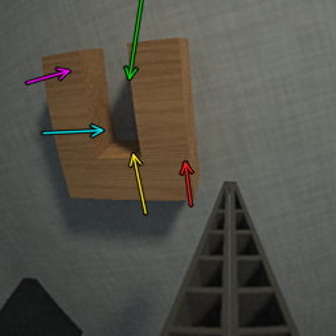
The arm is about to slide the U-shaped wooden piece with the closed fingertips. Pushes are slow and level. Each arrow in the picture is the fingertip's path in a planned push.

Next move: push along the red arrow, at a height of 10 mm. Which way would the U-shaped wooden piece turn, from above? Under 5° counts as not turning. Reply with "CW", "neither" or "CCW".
CCW
